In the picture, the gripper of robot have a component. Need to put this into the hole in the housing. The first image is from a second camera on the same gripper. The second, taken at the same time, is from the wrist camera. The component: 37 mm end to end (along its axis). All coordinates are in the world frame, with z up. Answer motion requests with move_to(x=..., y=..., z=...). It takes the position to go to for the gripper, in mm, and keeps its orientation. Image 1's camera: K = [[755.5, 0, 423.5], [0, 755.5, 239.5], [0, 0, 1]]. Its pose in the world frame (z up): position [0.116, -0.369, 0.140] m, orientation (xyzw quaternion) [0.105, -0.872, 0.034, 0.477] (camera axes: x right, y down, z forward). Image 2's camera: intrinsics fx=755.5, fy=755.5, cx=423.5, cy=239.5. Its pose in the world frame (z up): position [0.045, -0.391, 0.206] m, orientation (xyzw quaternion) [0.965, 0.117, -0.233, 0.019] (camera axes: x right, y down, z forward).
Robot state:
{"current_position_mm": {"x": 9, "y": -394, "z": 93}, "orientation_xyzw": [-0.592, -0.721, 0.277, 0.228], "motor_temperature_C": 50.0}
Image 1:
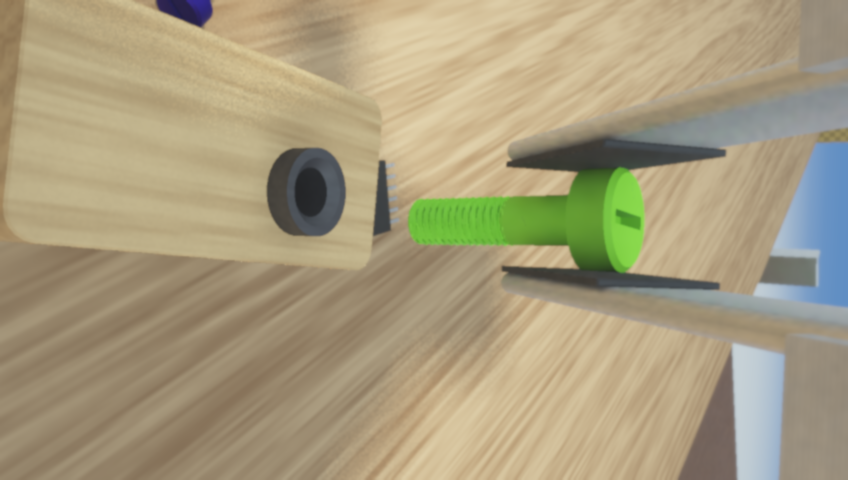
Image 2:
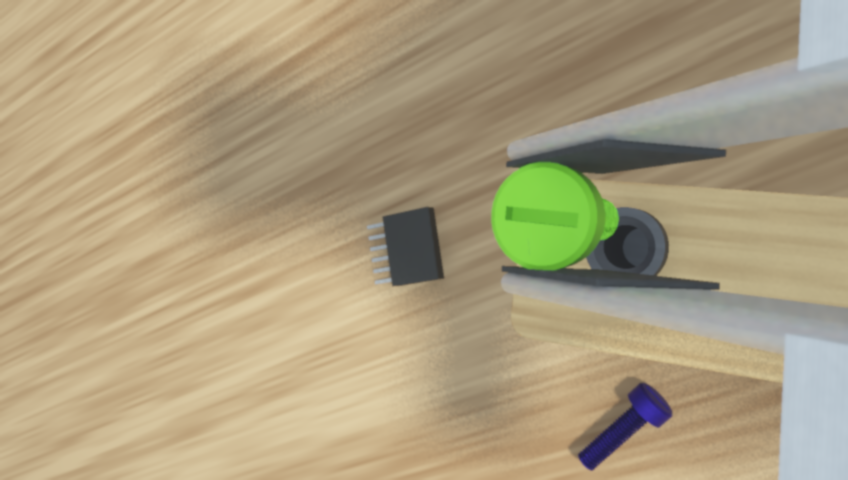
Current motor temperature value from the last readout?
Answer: 50.0 C
